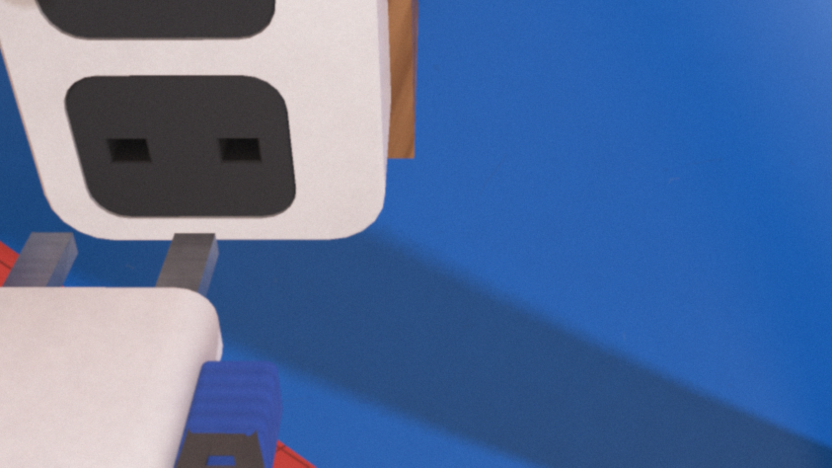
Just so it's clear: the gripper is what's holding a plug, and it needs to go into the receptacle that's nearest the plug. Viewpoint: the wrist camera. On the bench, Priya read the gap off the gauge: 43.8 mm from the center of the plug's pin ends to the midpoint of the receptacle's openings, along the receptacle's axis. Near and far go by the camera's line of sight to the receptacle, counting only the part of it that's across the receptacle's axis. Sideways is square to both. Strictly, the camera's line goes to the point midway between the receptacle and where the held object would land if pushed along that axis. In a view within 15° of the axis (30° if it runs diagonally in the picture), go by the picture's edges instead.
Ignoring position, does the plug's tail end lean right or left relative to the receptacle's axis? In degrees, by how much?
1° left
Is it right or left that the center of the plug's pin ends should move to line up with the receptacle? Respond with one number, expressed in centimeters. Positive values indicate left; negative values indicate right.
-0.39
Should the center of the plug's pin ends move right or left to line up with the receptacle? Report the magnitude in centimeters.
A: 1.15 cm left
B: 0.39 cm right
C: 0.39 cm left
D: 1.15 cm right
B
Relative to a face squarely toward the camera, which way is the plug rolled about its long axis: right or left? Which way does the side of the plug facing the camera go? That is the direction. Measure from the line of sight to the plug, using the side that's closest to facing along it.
Left
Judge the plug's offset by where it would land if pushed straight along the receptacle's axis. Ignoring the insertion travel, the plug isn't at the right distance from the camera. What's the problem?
It's too close to the camera.
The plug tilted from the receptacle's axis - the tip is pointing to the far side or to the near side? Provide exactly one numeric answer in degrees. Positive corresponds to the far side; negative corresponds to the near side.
2
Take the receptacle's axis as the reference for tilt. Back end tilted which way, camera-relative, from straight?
Toward the camera.
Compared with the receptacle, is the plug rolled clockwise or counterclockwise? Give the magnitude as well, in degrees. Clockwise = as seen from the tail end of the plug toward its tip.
0°
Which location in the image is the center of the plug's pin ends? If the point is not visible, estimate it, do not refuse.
x=126, y=240
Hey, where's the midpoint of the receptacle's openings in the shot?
x=183, y=150
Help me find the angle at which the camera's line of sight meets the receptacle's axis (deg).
37
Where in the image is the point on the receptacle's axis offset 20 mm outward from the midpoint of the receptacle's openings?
x=162, y=213
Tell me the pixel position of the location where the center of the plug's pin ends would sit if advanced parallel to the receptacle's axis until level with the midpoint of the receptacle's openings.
x=182, y=92
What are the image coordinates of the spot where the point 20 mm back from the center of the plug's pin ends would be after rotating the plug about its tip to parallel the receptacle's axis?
x=91, y=332
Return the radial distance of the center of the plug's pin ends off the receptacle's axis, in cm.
1.36
